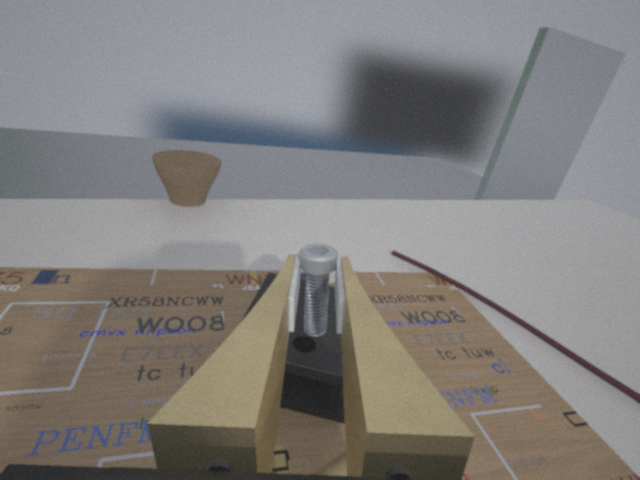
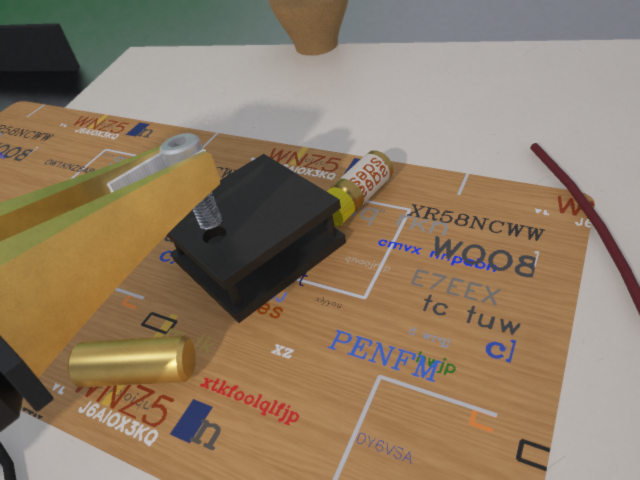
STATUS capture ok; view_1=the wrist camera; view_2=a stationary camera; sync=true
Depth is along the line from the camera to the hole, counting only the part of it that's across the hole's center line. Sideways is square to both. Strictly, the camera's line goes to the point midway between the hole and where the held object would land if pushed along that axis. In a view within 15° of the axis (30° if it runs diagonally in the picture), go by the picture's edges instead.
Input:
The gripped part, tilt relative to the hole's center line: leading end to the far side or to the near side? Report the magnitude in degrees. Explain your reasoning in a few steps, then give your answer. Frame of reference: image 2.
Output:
If it were straight, the gripped part would be seen about 51° from end-on
It's seen about 59° from end-on
Its top leans 59 - 51 = 8° to the far side, so its leading end points to the near side
Answer: 8 degrees to the near side

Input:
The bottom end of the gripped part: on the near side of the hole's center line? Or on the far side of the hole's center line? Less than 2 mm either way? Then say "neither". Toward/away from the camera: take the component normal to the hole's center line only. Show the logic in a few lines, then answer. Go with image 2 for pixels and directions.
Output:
Image 2: leading end at x=211, y=222, hole at x=214, y=235
Image 1: leading end at x=315, y=329, hole at x=304, y=343
Let g be the gap along the axis, d the offset away from image 2's camera, and s the offset to the right in image 2
s ≈ 0.6 mm
In image 2 it looks 6.4 mm out along the axis: 0.76 g + 0.65 d = 6.4
In image 1 it looks 4.2 mm across the axis (right is positive): -0.92 d + 0.39 s = 4.2
Solving: g = 12.1 mm, d = -4.3 mm
Answer: Near side

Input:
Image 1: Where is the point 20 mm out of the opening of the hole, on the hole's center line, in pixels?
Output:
x=310, y=315

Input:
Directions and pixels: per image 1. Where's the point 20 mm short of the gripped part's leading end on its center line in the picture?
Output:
x=316, y=297

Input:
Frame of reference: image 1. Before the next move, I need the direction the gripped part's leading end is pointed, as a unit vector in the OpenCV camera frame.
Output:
[-0.04, 0.91, 0.41]

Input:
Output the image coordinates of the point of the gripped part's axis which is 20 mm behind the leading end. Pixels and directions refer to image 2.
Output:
x=197, y=190

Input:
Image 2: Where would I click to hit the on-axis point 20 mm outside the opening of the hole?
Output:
x=203, y=206

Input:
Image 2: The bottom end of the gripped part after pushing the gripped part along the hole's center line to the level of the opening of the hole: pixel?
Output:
x=217, y=239

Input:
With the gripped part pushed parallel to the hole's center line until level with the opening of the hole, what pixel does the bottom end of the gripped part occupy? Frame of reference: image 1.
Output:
x=311, y=346

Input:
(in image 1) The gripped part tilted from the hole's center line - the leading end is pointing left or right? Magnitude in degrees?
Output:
8 degrees right

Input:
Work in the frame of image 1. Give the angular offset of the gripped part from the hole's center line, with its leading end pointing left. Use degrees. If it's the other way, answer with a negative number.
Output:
-8
